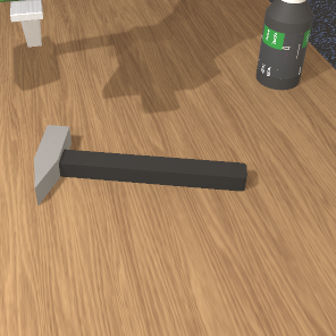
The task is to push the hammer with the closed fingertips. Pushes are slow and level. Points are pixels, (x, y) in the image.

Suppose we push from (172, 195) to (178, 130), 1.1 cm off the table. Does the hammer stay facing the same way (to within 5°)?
No
